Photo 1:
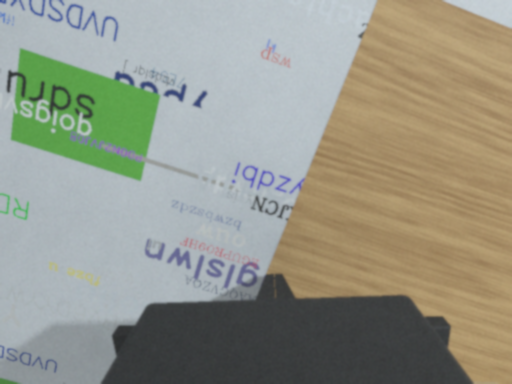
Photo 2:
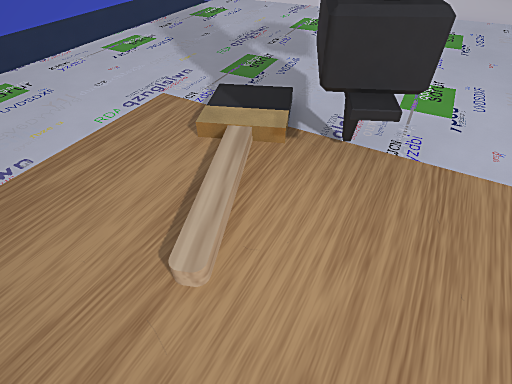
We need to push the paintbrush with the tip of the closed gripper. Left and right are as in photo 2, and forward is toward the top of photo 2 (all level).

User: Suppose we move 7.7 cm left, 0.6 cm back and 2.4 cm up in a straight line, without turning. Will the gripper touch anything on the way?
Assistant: No
